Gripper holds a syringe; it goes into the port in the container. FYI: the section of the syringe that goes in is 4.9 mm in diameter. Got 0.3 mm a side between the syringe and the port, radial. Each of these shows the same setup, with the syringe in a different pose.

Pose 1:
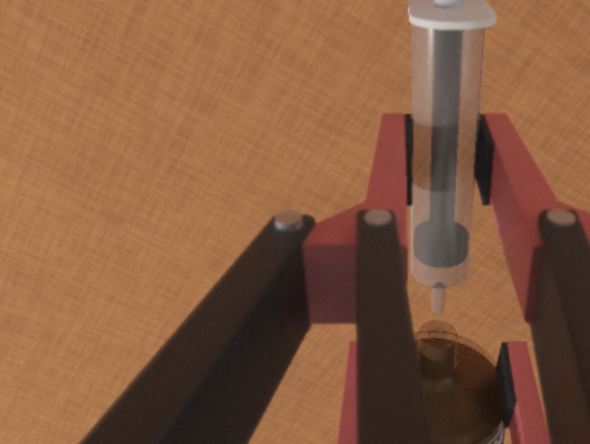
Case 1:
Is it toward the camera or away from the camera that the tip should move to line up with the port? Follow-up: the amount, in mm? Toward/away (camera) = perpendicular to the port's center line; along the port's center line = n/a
0 mm
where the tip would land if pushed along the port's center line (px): (437, 333)

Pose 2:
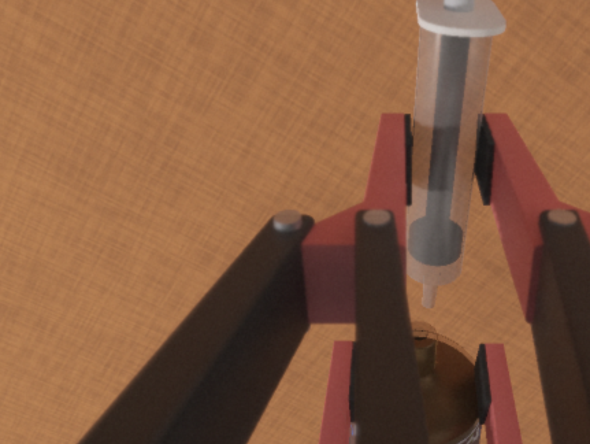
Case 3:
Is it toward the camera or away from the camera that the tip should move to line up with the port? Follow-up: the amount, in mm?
away, 3 mm
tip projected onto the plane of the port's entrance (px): (426, 340)

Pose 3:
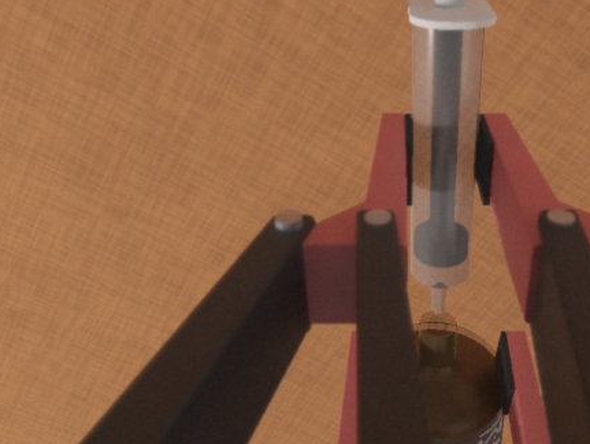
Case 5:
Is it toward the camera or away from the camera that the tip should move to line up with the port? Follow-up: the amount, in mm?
away, 4 mm
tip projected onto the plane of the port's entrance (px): (437, 331)

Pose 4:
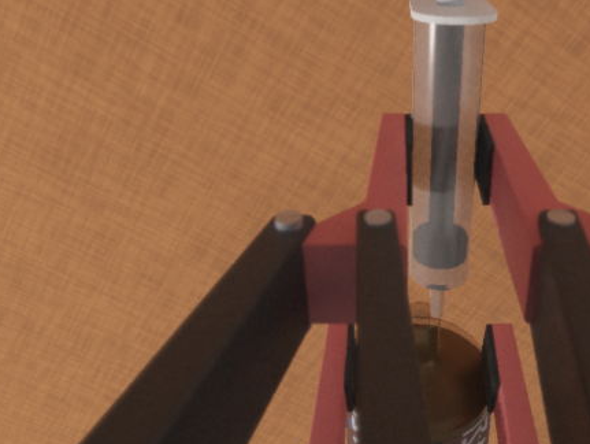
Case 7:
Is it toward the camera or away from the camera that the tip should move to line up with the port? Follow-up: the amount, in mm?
toward, 1 mm
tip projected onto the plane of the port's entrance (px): (436, 313)
